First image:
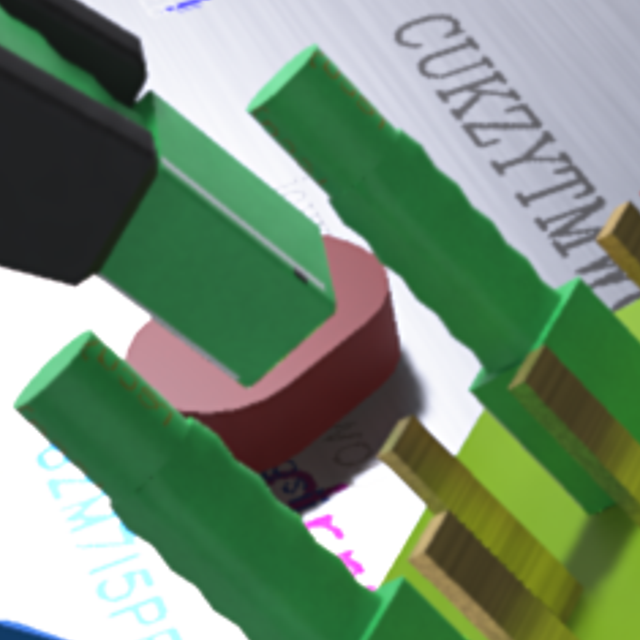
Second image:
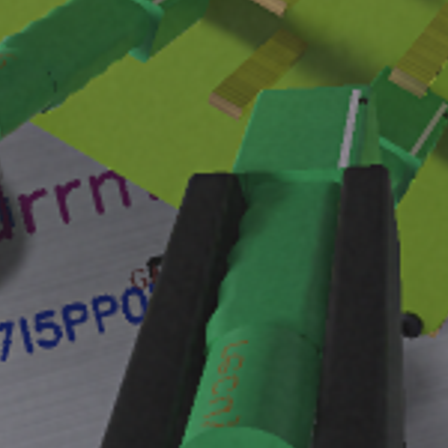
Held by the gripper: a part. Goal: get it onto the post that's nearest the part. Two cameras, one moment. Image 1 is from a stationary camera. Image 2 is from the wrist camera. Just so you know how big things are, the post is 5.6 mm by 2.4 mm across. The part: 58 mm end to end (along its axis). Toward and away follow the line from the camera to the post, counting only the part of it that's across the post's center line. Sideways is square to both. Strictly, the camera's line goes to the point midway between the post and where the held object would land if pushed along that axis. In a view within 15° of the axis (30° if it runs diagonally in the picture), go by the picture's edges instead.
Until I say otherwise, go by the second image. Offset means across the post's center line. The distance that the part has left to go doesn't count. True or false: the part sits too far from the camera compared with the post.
False
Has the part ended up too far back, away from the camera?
No
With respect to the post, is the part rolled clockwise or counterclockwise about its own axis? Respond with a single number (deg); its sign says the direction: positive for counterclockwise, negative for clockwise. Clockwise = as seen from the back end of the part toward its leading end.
29
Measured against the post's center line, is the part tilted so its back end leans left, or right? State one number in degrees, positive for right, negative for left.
13
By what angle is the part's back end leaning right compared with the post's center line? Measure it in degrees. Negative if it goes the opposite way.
13
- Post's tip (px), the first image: (428, 534)
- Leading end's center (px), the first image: (285, 306)
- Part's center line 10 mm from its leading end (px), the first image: (200, 241)
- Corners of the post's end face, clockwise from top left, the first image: (432, 517), (448, 509), (423, 552), (407, 559)
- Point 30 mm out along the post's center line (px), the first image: (190, 298)
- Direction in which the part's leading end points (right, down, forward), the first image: [0.63, 0.53, 0.57]
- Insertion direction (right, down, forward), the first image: [0.64, 0.69, 0.34]
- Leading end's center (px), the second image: (320, 126)
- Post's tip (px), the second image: (408, 82)
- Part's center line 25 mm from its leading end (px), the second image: (294, 239)
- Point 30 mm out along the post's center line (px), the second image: (330, 184)
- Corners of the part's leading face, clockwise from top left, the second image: (257, 89), (373, 83), (381, 161), (270, 167)
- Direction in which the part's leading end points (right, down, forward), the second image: [0.03, -0.52, 0.85]
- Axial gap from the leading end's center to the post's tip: 23.4 mm
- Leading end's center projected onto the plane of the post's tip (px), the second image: (382, 53)
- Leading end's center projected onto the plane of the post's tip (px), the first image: (465, 488)
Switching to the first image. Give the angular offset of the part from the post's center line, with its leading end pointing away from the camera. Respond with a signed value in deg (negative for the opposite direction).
14
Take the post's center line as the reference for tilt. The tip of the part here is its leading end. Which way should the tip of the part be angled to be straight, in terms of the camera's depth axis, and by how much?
Toward the camera, 14°
